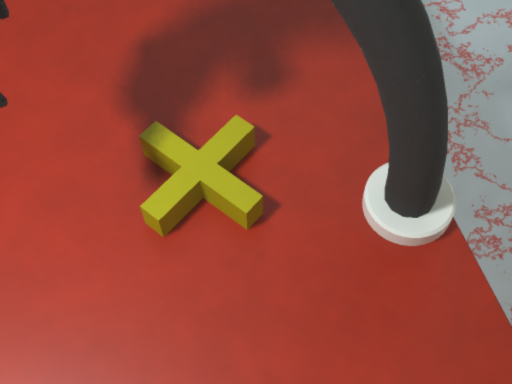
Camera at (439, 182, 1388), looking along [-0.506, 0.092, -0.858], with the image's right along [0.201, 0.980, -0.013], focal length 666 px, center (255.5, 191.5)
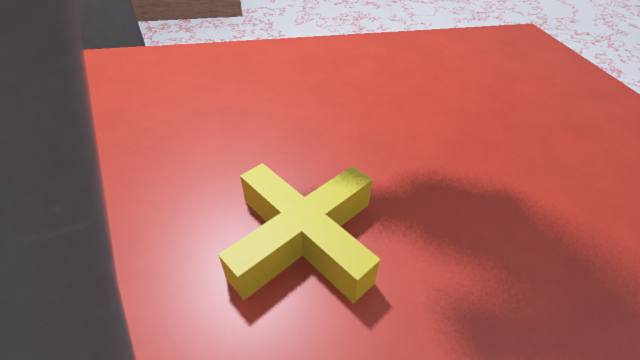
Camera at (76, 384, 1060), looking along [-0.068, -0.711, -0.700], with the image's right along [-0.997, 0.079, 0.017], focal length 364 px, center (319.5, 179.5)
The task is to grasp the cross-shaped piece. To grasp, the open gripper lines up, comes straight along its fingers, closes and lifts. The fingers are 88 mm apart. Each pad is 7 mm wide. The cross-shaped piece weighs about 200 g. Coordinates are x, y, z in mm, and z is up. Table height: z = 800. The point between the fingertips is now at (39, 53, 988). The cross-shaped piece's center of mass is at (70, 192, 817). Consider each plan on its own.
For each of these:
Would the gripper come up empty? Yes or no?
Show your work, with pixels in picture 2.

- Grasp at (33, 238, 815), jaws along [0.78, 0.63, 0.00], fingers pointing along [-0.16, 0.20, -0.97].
Open fingertips: (313, 310) and (391, 240)
Their height above the table: 15 mm
Way in: clear.
The fingers overlap it by 20 mm from their tips.
Width at the pads: 24 mm
Once gripped, the pads press on it head-on.
Weight: about 200 g
Center of mass: (303, 226)
The pads can hold that.
Answer: No

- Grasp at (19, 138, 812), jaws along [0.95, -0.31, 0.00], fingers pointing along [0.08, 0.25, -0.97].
Open fingertips: (310, 175) and (399, 191)
Their height above the table: 12 mm
Way in: clear.
The fingers overlap it by 10 mm from their tips.
They only catch its edge, so the first finger pushes it aside.
Answer: Yes

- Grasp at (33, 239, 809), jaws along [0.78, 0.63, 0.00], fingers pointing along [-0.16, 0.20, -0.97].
Open fingertips: (313, 315) and (391, 246)
Their height above the table: 9 mm
Way in: clear.
The fingers overlap it by 27 mm from their tips.
Width at the pads: 24 mm
Once gripped, the pads press on it head-on.
Weight: about 200 g
Center of mass: (303, 226)
The pads can hold that.
Answer: No

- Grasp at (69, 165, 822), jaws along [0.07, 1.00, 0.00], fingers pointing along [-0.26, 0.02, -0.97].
Open fingertips: (304, 165) and (303, 239)
Their height above the table: 22 mm
Way in: a finger hits the cross-shaped piece at (294, 231).
Answer: Yes

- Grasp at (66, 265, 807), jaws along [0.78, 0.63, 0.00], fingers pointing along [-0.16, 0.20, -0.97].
Open fingertips: (265, 357) and (355, 277)
Their height above the table: 7 mm
Way in: a finger hits the cross-shaped piece at (350, 247).
Answer: Yes
